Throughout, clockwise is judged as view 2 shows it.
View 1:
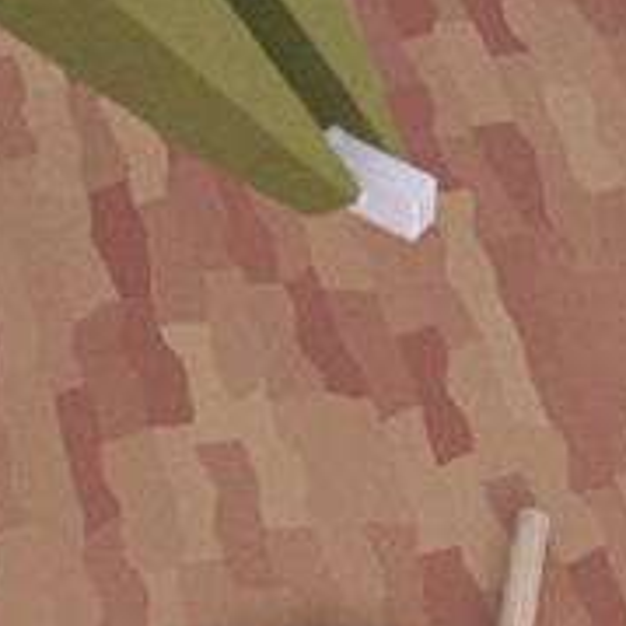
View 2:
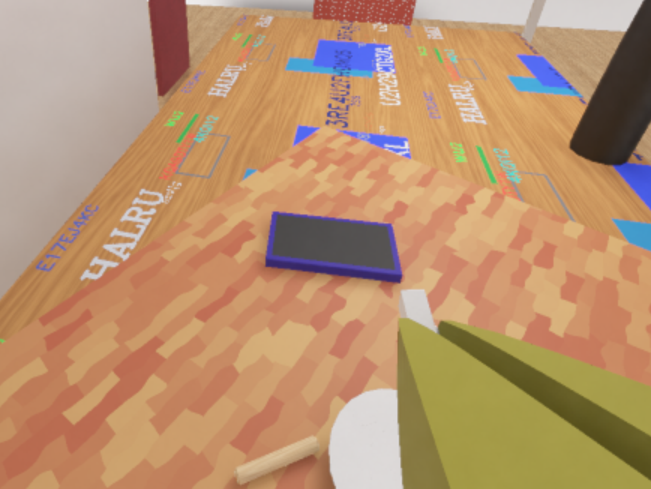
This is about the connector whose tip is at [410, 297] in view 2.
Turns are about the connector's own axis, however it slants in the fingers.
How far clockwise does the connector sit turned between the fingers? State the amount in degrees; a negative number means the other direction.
-8
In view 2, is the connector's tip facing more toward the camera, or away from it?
Away
